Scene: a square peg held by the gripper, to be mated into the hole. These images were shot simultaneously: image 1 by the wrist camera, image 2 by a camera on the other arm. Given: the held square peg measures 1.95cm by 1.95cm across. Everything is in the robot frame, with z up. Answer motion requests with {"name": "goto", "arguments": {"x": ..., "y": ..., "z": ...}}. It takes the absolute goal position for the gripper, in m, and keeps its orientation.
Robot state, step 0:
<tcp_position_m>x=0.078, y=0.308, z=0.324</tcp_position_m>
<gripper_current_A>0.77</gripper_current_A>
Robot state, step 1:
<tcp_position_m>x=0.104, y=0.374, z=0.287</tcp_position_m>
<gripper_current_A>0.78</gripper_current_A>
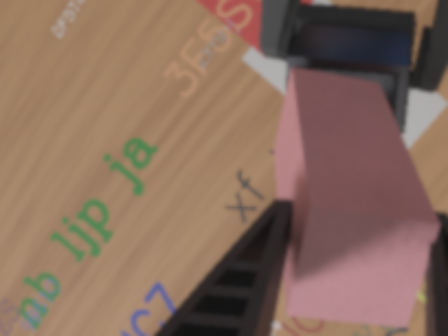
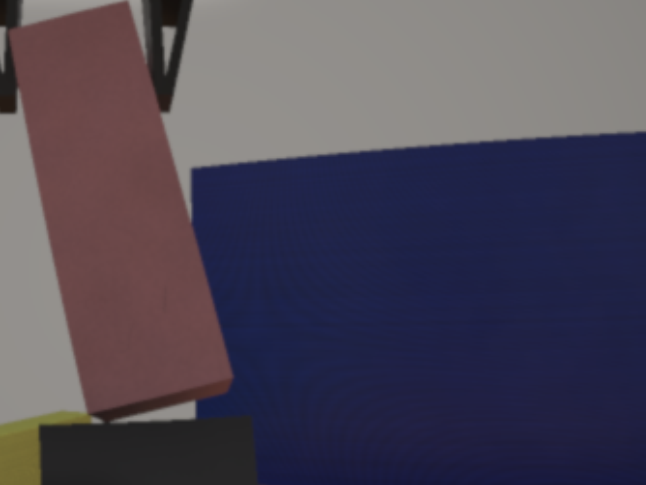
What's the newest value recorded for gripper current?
0.78 A

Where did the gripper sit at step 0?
x=0.078, y=0.308, z=0.324
